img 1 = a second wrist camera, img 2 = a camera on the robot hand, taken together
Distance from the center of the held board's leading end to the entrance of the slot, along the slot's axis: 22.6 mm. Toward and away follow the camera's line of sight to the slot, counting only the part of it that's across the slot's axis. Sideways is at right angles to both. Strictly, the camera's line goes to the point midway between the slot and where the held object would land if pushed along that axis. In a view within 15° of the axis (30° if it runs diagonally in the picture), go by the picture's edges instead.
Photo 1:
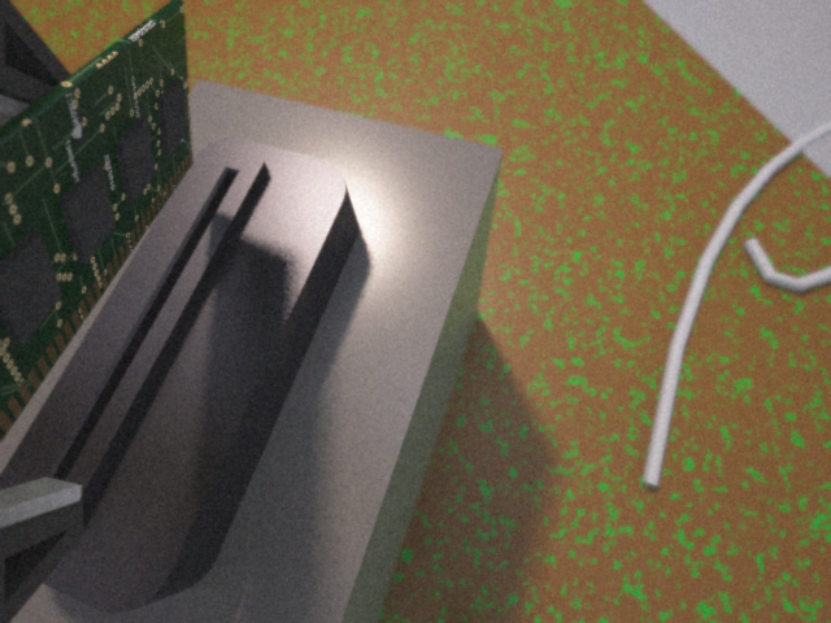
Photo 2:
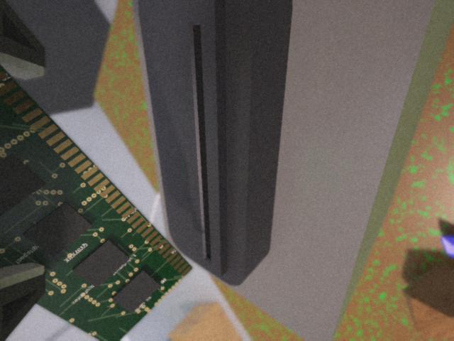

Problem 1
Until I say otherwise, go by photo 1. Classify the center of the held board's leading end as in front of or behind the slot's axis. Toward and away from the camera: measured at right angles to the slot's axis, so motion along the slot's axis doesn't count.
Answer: In front

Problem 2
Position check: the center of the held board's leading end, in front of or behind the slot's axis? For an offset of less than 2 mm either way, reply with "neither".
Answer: In front

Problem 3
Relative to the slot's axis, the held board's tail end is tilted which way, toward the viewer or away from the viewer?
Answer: Toward

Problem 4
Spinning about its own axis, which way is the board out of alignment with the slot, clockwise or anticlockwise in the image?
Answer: It's out anticlockwise.

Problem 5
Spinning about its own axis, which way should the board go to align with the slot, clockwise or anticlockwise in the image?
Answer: It should go clockwise.

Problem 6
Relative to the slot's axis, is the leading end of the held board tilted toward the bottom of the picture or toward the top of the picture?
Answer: Down

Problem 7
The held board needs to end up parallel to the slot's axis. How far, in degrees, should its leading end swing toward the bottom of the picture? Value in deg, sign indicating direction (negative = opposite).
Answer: -28

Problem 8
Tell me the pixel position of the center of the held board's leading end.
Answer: [102, 286]

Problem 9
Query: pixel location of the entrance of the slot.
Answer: [149, 314]

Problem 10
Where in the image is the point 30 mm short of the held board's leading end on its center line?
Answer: [52, 103]

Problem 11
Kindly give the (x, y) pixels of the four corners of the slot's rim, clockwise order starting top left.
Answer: [225, 171], [234, 174], [52, 496], [41, 491]

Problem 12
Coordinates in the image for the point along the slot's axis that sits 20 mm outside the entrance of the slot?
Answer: [78, 271]

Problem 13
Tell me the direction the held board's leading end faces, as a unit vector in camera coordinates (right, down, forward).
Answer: [-0.29, 0.64, 0.72]

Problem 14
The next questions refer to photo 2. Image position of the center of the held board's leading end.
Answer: [116, 186]

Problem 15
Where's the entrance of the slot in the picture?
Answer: [202, 168]

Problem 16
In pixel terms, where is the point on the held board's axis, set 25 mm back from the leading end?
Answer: [21, 259]

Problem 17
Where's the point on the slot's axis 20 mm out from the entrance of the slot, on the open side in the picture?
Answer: [145, 197]

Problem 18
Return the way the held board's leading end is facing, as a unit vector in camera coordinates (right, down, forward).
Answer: [0.72, -0.64, 0.28]

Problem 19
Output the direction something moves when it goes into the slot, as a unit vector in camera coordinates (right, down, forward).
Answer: [0.63, -0.36, 0.69]

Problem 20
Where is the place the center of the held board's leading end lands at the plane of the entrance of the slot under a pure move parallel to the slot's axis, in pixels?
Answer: [183, 156]

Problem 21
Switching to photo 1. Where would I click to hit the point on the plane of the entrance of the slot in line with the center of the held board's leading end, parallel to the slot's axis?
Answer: [179, 332]
